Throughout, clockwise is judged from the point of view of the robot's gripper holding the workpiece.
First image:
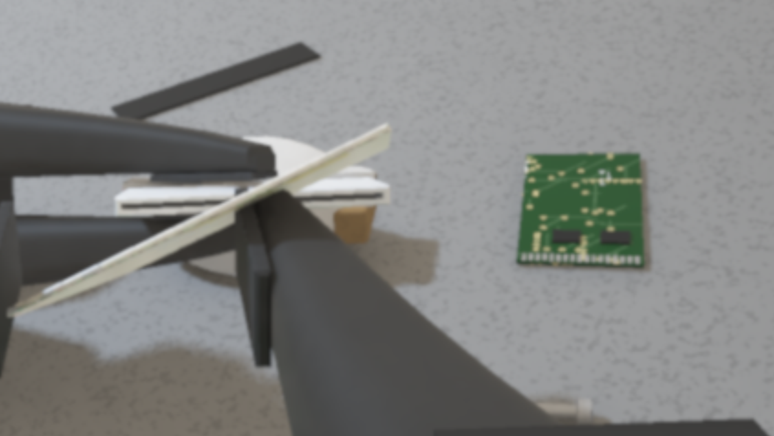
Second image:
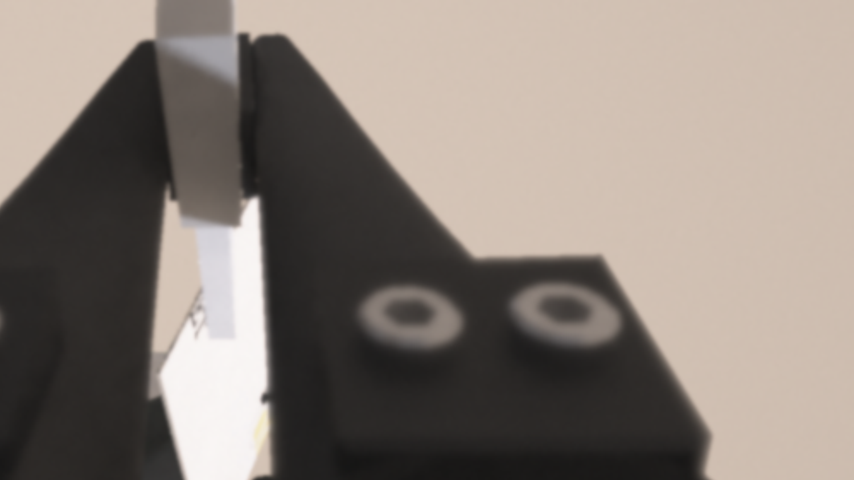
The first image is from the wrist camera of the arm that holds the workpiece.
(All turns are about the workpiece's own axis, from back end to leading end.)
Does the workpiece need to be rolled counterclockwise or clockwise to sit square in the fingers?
Clockwise
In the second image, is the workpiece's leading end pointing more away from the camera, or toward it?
Toward
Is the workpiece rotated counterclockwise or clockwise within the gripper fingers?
Counterclockwise
